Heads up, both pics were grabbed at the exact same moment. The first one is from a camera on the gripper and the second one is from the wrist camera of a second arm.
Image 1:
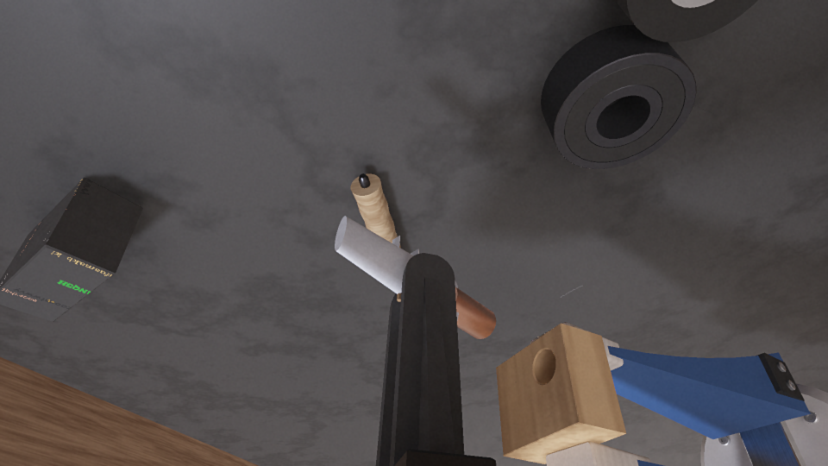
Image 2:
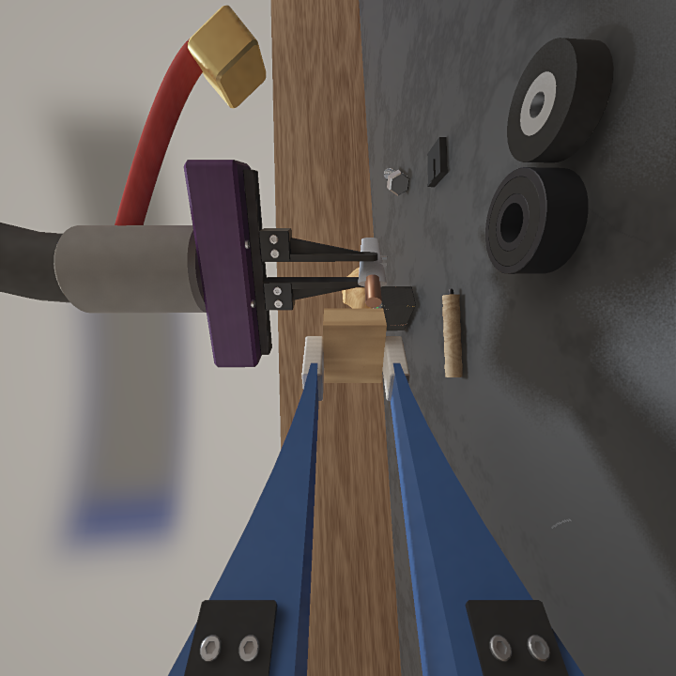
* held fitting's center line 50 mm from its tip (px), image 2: (370, 244)
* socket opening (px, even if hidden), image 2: (362, 325)
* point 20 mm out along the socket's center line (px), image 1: (487, 350)
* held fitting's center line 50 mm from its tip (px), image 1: (355, 242)
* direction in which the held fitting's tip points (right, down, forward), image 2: [-0.02, 0.81, -0.58]
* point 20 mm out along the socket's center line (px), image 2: (360, 306)
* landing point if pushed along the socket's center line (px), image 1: (543, 342)
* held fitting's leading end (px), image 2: (373, 302)
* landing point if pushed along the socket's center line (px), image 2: (377, 322)
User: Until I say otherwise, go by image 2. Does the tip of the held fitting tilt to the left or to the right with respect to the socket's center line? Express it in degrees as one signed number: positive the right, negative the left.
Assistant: -4
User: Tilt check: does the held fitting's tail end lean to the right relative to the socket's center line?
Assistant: yes
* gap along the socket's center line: 21.6 mm
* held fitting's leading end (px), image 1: (484, 324)
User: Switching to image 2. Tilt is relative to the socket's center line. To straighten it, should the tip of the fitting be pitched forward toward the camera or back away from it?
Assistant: The tip should be pitched forward toward the camera.
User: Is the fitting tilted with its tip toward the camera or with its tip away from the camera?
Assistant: It's tilted 20° with its tip away from the camera.
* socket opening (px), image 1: (543, 366)
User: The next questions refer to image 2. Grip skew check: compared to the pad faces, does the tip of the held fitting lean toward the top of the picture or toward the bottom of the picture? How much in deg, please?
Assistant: down, 31 deg
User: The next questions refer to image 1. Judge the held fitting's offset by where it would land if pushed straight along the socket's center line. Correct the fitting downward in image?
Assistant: Yes
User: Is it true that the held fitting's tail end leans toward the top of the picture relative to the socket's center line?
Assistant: yes
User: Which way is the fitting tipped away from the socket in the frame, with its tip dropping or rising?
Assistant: dropping
